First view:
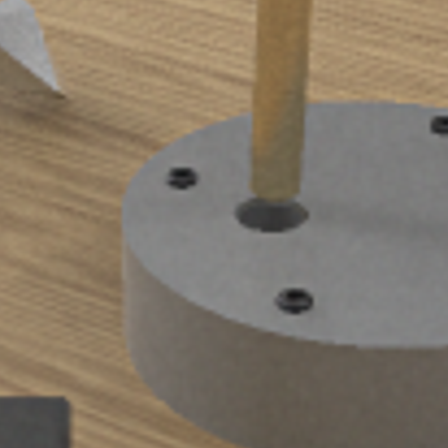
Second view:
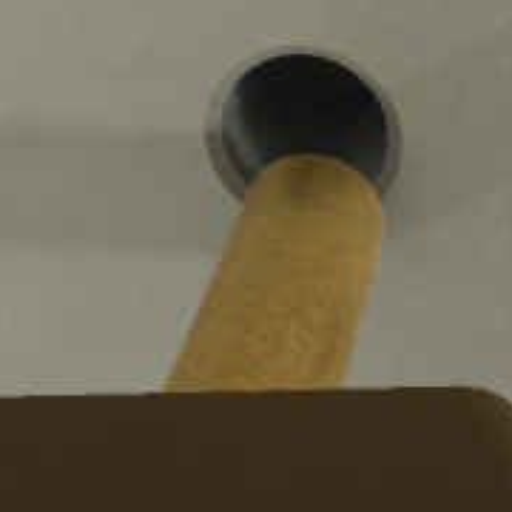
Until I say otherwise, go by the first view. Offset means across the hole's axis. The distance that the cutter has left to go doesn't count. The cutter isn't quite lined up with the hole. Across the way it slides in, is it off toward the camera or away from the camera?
away
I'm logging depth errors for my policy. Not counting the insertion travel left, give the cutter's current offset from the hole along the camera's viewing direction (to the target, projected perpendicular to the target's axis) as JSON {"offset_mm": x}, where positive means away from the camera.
{"offset_mm": 3.8}
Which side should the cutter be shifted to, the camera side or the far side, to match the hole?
The camera side, 3.8 mm.
